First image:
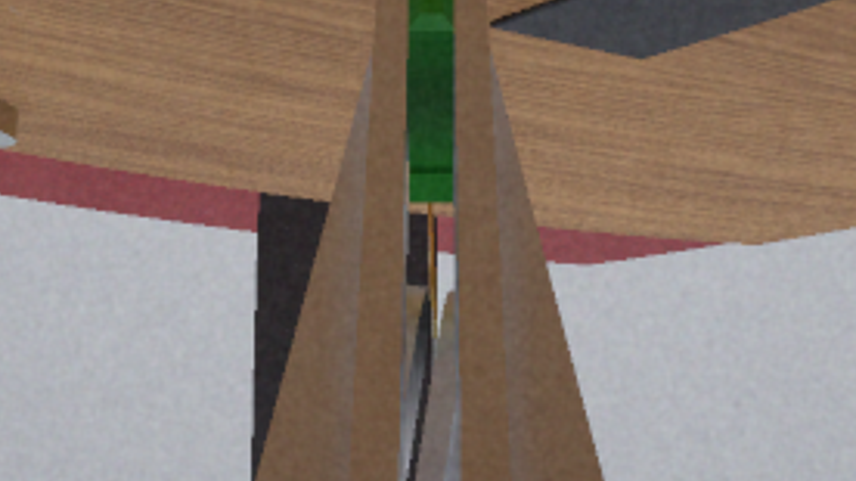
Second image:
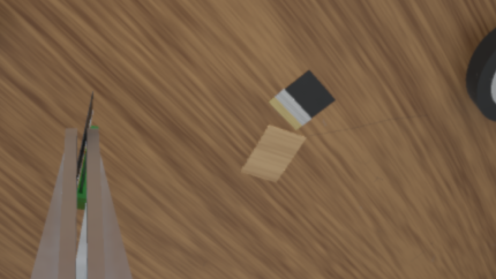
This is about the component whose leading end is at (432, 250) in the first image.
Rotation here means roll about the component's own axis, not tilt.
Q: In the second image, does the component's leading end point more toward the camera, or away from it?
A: away
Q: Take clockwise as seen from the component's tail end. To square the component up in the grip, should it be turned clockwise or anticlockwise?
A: anticlockwise
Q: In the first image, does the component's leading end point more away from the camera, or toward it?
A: toward
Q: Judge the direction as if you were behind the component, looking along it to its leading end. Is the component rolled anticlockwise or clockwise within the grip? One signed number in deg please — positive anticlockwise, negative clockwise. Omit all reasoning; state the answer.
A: -11.4
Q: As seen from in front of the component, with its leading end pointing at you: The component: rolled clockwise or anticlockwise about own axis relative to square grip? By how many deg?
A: anticlockwise, 11.4°
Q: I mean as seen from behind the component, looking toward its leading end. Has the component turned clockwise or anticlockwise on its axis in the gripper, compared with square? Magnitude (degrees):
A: clockwise, 11.4°
